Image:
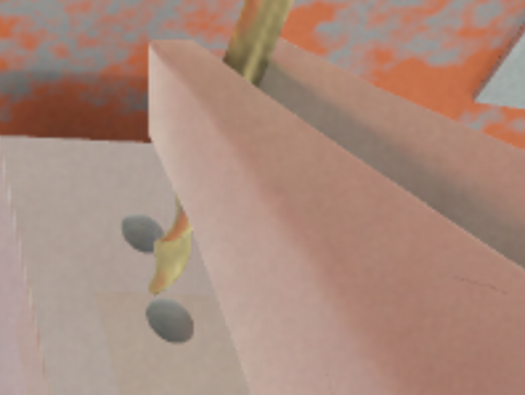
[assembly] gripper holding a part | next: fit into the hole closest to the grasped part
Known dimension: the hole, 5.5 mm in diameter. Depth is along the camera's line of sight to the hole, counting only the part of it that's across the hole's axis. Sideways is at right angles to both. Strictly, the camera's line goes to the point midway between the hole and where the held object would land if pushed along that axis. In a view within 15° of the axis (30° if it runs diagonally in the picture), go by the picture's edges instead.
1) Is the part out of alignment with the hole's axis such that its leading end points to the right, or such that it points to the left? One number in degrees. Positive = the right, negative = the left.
0
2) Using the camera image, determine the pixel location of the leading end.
(158, 282)
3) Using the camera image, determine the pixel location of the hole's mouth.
(170, 320)
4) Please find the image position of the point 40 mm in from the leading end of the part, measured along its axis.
(253, 39)
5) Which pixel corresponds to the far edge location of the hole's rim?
(177, 302)
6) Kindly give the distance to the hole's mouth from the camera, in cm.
15.8 cm
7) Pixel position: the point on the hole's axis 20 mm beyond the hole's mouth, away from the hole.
(214, 212)
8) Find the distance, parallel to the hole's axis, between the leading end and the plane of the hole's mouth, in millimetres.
5 mm
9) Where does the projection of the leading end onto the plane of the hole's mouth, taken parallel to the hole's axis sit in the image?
(149, 307)
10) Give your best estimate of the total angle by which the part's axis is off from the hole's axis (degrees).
0 deg
